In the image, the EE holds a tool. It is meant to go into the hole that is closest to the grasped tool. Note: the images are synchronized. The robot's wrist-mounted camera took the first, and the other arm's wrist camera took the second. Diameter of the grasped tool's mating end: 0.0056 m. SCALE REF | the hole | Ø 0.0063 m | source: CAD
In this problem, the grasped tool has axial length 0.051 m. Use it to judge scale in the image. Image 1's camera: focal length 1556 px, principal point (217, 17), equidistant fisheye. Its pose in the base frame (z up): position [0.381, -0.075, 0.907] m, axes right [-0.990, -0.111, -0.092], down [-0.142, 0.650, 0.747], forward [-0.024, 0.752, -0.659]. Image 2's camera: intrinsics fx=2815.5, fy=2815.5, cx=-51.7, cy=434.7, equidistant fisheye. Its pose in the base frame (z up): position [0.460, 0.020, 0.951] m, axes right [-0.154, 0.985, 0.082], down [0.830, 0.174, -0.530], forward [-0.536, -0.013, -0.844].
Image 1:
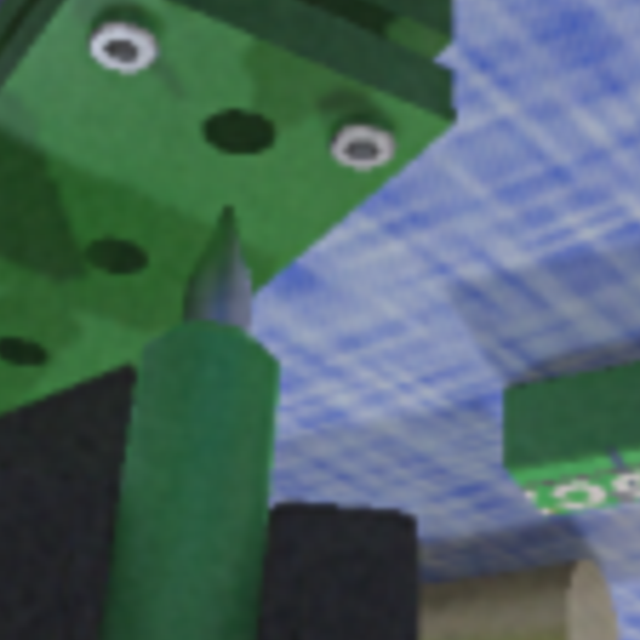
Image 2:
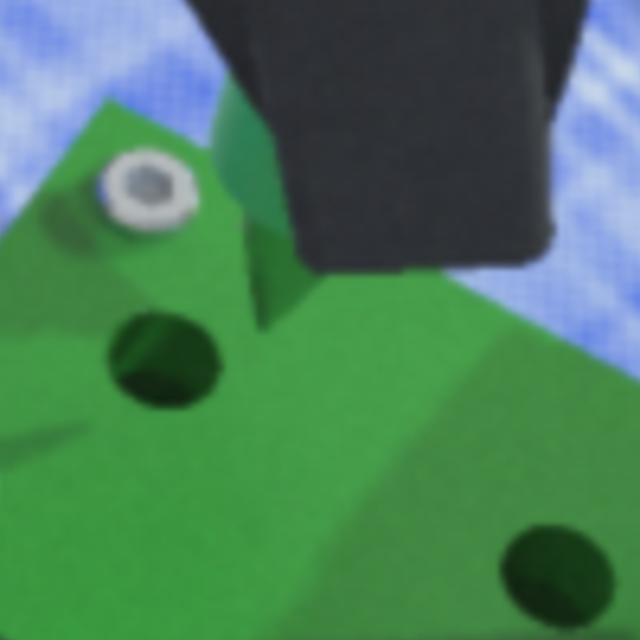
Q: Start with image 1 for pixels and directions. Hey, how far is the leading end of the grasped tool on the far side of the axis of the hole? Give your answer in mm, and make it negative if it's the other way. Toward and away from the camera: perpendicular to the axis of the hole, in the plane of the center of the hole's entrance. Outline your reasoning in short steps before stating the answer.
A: Image 1: tip at (228, 207), hole at (239, 132)
Image 2: tip at (263, 326), hole at (163, 360)
Let g be the gap along the axis, d the offset away from image 1's camera, and s the offset to the right in image 1
s ≈ -0.2 mm
In image 1 it looks 6.4 mm out along the axis: 0.8 g + 0.6 d = 6.4
In image 2 it looks 4.5 mm across the axis (right is positive): 0.99 d - 0.16 s = 4.5
Solving: g = 4.6 mm, d = 4.5 mm
So: 4.5
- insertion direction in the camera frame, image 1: [0.09, -0.75, 0.66]
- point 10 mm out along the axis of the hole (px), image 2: (192, 249)
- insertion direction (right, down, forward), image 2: [-0.08, 0.53, 0.84]
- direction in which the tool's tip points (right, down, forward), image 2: [-0.10, 0.52, 0.85]
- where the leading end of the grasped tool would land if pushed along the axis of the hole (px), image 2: (248, 373)
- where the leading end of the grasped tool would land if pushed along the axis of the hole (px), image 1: (233, 164)

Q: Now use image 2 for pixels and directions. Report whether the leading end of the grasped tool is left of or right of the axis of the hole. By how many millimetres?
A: right, 4.5 mm
